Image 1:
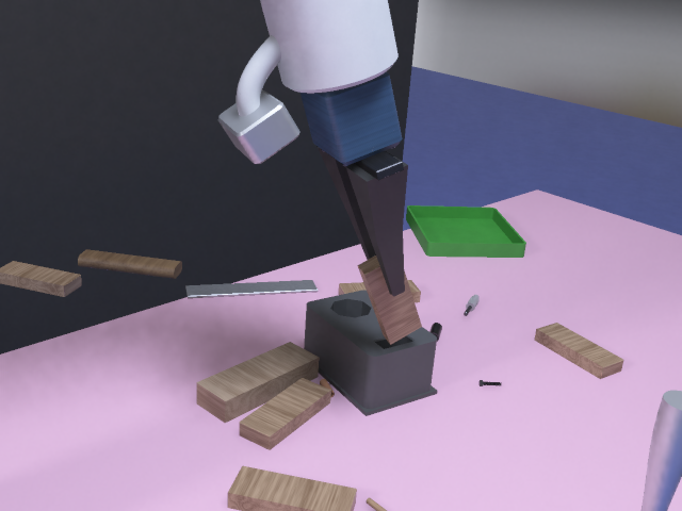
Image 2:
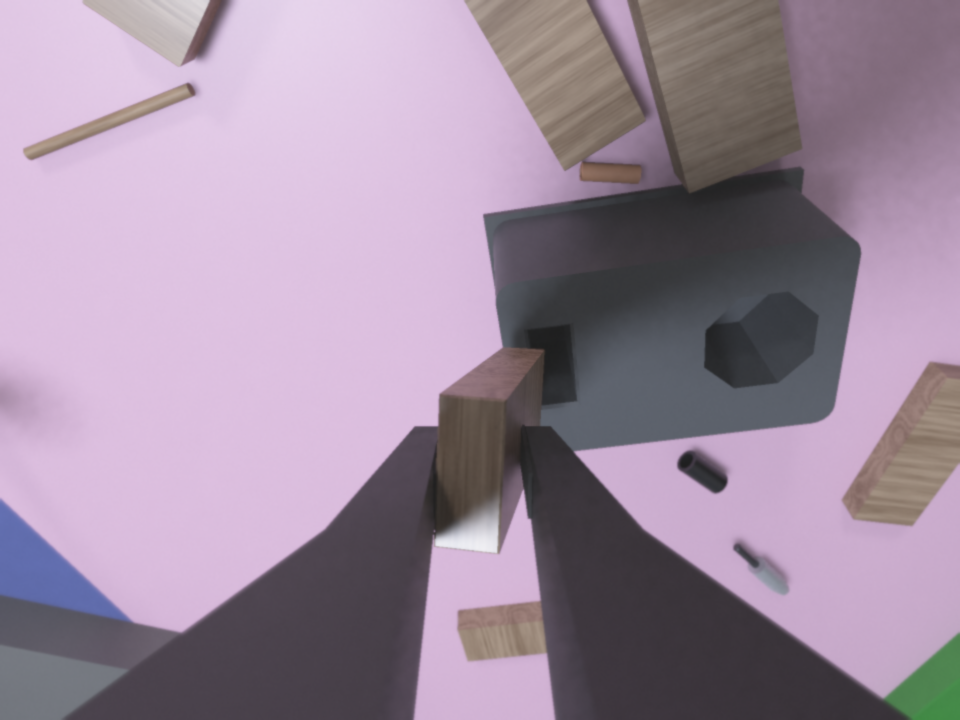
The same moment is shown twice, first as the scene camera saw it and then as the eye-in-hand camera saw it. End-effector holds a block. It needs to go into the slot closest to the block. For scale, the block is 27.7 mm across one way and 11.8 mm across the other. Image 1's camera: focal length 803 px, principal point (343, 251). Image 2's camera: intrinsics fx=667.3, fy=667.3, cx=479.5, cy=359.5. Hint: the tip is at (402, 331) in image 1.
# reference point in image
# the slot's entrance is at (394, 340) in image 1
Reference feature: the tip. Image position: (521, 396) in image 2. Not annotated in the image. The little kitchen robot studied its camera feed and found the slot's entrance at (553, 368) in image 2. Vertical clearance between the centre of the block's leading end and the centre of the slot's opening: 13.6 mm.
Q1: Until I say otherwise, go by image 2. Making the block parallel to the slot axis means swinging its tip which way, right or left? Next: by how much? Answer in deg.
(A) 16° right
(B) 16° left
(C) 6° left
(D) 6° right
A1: C
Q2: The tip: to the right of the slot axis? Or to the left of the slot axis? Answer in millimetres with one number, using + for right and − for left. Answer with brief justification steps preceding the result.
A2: Tip at (521, 396), slot at (553, 368)
Gap along the axis ≈ 13.6 mm
Pushed straight in, it lands at (518, 369)
Its miss has a component of 34.4 px left
Scale that way ≈ 3.32 px/mm
Offset = 34.4 / 3.32 = 10.4 mm
Answer: -10.4
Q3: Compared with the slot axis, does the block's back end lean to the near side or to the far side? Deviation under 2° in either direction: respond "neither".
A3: Near side
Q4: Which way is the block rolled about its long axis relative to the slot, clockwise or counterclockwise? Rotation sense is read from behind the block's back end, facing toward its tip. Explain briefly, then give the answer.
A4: Across its tip, its midline runs from (502, 395) to (540, 397)
Matched to the slot, that would run from (502, 398) to (540, 394)
So it's rolled about 9° clockwise
Answer: Clockwise
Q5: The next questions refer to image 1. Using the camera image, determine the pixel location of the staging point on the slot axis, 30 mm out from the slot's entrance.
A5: (398, 305)
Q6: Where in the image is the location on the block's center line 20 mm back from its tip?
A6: (396, 313)
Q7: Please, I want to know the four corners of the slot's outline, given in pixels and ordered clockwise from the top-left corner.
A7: (374, 341), (404, 333), (413, 340), (384, 348)
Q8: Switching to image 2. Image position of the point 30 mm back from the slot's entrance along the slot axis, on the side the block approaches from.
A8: (563, 432)
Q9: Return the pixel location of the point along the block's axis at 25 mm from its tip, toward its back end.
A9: (509, 414)
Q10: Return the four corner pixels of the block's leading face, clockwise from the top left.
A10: (504, 348), (543, 351), (538, 443), (500, 440)
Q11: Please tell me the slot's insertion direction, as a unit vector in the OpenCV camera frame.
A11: [0.00, -0.55, 0.83]
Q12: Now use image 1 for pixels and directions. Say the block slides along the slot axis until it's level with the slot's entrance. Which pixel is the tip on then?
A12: (400, 347)
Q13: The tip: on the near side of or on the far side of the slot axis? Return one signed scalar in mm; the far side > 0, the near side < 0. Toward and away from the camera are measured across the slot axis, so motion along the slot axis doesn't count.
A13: -8.9
